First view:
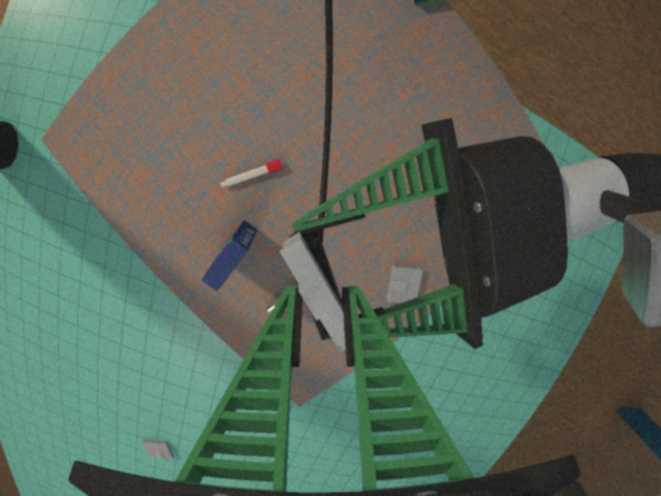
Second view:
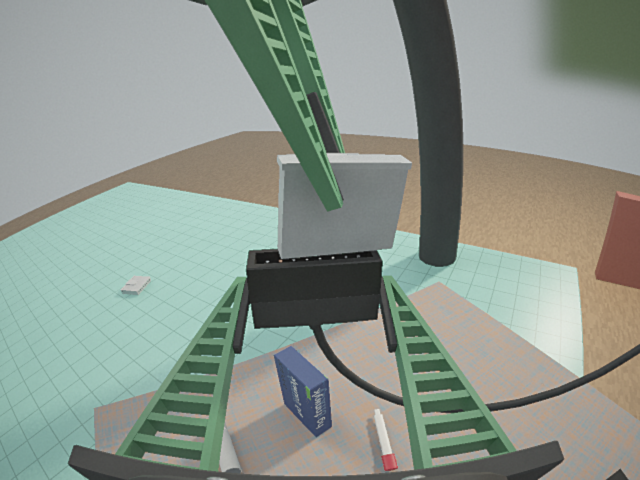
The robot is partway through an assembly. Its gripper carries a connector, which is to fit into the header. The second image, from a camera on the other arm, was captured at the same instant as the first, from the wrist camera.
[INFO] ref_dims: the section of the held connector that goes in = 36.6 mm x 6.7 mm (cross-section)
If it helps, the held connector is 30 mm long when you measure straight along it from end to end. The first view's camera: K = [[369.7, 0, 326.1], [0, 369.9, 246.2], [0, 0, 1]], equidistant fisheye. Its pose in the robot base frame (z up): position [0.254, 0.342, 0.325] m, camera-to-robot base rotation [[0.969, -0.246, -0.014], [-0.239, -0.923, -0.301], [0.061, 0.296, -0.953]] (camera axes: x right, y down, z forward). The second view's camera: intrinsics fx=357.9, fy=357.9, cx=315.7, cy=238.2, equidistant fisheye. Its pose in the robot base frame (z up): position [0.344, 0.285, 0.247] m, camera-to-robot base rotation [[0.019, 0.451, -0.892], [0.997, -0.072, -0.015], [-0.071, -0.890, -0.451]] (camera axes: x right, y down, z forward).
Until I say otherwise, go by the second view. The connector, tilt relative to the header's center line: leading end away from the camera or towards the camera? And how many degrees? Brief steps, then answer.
If it were straight, the connector would be seen about 62° from end-on
It's seen about 58° from end-on
Its tail end leans 62 - 58 = 4° towards the camera, so its leading end points away from the camera
So: away, 4 deg
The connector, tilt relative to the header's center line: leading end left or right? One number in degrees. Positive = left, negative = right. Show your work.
Leading end at [336, 248]
20 mm back along its center line: [343, 190]
If it were straight, that would be at [336, 188]
The difference has a component of 6.5 px right
At about 3.43 px/mm, that's 6.5 / 3.43 = 1.9 mm
Its tail end leans asin(1.9 / 20) = 5° that way, so its leading end points left
So: 5
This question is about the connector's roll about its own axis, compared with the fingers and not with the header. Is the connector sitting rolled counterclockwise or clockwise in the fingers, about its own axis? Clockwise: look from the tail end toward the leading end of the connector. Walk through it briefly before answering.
Across its leading end, its midline runs from [279, 253] to [387, 243]
Square in the fingers, that would run from [280, 238] to [393, 259]
So it's rolled about 29° counterclockwise
So: counterclockwise
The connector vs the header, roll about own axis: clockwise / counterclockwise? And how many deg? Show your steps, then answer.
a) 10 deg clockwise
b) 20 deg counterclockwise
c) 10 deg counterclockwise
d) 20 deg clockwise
Across its leading end, its midline runs from [279, 253] to [387, 243]
Matched to the header, that would run from [278, 247] to [391, 249]
So it's rolled about 10° counterclockwise
So: c
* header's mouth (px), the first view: [319, 292]
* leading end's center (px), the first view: [315, 277]
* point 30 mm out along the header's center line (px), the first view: [322, 326]
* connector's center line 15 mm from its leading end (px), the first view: [318, 287]
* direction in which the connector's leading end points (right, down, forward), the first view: [-0.09, -0.14, 0.99]
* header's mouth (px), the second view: [313, 254]
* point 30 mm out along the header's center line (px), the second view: [311, 162]
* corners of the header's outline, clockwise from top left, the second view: [255, 252], [368, 245], [373, 256], [254, 264]
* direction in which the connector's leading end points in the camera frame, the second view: [-0.08, 0.86, 0.51]
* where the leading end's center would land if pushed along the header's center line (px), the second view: [336, 254]
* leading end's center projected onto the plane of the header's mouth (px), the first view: [315, 275]
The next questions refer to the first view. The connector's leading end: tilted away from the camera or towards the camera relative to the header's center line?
away
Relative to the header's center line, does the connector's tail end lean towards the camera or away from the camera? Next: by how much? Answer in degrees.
towards, 6 deg
